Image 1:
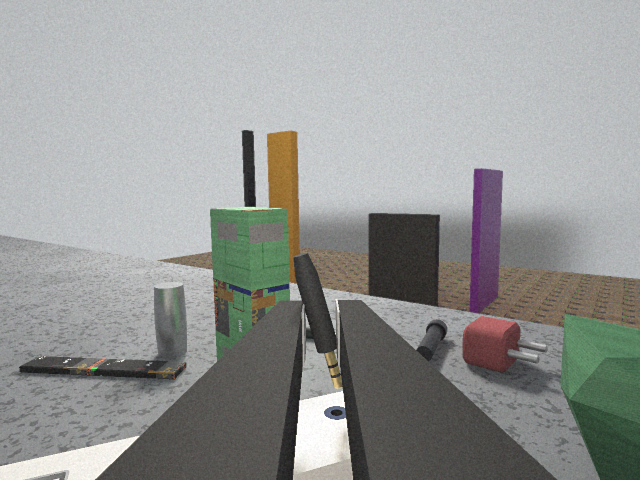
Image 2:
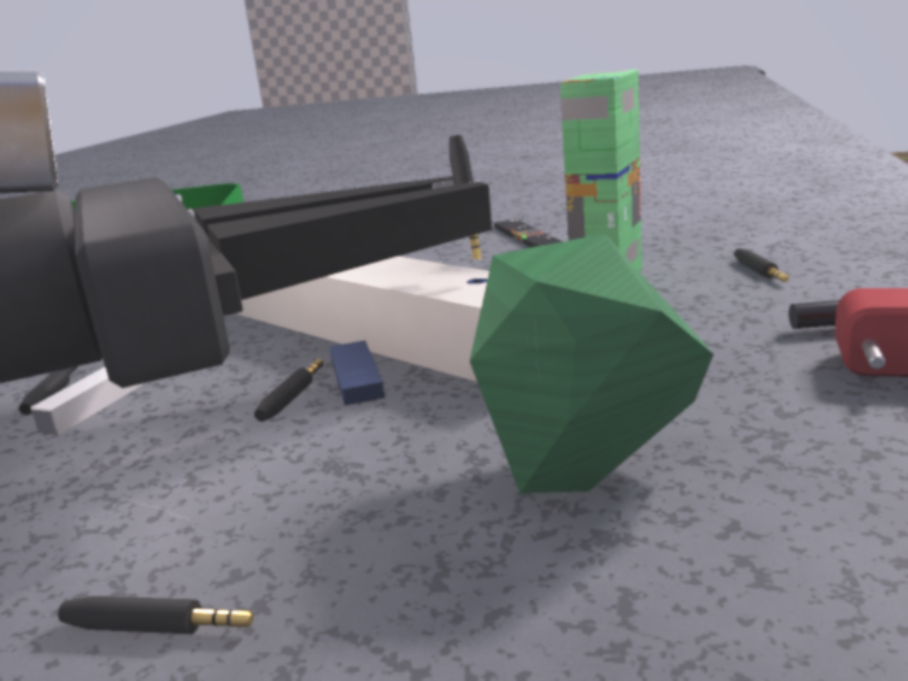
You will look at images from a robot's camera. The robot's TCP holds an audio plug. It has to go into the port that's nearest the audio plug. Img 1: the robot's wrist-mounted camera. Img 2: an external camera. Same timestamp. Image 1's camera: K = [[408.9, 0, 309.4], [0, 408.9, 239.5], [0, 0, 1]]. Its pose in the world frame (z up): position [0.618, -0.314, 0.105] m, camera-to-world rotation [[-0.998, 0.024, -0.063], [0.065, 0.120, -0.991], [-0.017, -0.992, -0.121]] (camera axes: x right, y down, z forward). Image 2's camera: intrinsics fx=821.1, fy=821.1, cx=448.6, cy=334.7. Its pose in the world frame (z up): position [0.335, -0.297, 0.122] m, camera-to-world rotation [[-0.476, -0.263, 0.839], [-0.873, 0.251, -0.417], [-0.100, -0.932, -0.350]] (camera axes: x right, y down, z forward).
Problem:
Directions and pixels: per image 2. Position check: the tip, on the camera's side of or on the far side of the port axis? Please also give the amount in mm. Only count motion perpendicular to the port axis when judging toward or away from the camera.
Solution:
0.7 mm to the camera's side

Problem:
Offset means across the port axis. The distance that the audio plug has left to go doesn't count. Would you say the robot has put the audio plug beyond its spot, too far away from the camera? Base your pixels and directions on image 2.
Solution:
No

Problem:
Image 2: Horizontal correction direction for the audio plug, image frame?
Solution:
left

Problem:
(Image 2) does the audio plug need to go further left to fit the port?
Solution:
yes

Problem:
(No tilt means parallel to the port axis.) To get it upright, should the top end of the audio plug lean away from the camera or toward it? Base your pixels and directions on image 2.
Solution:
toward

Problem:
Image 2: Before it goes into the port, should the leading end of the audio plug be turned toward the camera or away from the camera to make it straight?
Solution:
away

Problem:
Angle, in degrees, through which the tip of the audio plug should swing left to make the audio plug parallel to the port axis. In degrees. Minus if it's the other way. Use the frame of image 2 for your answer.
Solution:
5

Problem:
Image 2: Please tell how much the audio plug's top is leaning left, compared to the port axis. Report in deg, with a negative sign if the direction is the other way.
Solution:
5
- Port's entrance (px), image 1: [336, 412]
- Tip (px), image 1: [339, 386]
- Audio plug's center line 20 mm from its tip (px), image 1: [322, 331]
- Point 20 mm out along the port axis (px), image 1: [336, 356]
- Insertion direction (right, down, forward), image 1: [0.02, 0.99, 0.12]
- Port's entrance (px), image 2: [477, 281]
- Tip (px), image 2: [477, 259]
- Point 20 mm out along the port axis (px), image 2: [472, 230]
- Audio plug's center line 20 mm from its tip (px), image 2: [468, 207]
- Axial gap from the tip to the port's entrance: 8.9 mm
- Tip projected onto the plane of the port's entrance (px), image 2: [479, 281]
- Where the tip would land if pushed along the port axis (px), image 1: [339, 411]
